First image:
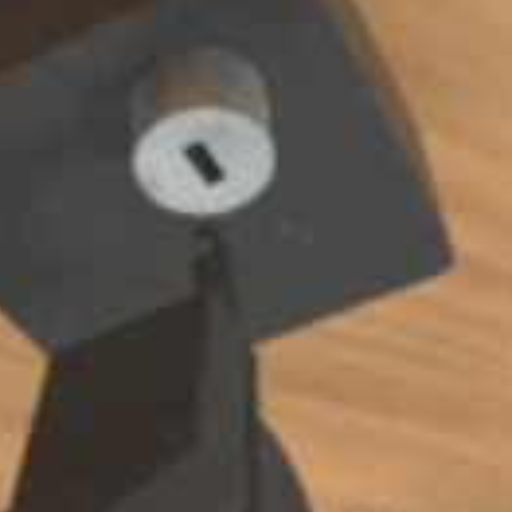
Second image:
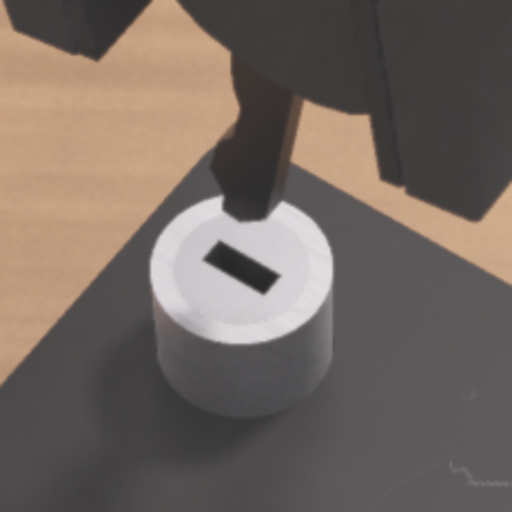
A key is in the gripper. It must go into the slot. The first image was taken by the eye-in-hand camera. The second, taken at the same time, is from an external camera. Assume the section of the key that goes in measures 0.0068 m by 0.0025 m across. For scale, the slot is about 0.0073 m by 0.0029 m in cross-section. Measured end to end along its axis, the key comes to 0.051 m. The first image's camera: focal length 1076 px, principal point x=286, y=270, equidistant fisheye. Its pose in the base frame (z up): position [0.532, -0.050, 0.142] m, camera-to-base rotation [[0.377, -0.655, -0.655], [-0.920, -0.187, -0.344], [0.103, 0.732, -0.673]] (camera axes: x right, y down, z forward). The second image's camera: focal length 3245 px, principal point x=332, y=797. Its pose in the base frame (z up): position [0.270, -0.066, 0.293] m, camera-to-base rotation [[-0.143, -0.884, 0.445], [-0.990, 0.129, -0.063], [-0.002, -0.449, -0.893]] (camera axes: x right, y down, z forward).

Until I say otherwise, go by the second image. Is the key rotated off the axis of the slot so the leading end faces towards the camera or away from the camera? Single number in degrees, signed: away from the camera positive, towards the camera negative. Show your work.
If it were straight, the key would be seen about 37° from end-on
It's seen about 32° from end-on
Its back end leans 37 - 32 = 5° towards the camera, so its leading end points away from the camera
=> 5
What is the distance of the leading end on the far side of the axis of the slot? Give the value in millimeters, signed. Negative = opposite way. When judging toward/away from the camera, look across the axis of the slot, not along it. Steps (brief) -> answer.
The second image: leading end at x=239, y=207, slot at x=241, y=267
The first image: leading end at x=205, y=229, slot at x=204, y=163
Let g be the gap along the axis, d the offset away from the second image's camera, and s the offset to the right in the second image
s ≈ 0.0 mm
In the second image it looks 5.4 mm out along the axis: 0.59 g + 0.81 d = 5.4
In the first image it looks 7.6 mm out along the axis: 0.66 g - 0.66 d + 0.35 s = 7.6
Solving: g = 10.5 mm, d = -1.0 mm
=> -1.0
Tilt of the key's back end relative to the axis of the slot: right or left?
Right
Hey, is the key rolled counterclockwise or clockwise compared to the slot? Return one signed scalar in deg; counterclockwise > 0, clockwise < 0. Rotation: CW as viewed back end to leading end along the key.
1
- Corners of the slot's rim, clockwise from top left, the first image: x=180, y=148, x=201, y=139, x=228, y=178, x=207, y=186
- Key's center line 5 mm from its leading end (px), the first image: x=211, y=264
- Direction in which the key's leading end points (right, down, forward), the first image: [-0.17, -0.82, 0.55]
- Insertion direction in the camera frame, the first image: [-0.10, -0.73, 0.67]
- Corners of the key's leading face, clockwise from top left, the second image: x=237, y=192, x=255, y=204, x=240, y=223, x=222, y=211
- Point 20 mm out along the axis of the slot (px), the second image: x=235, y=133
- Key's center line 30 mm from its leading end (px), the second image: x=278, y=17
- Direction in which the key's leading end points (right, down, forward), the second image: [-0.13, 0.36, 0.92]
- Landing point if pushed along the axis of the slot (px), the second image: x=242, y=276
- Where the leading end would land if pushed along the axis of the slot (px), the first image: x=201, y=168
